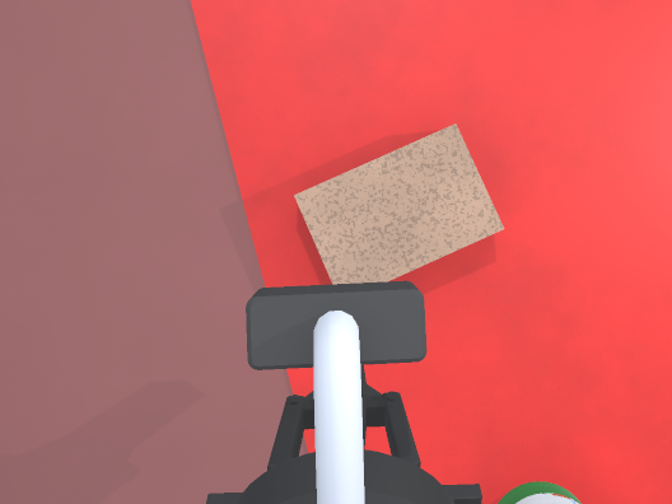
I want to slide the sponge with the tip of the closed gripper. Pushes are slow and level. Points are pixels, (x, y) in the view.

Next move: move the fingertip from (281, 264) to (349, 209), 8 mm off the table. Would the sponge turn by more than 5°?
Yes
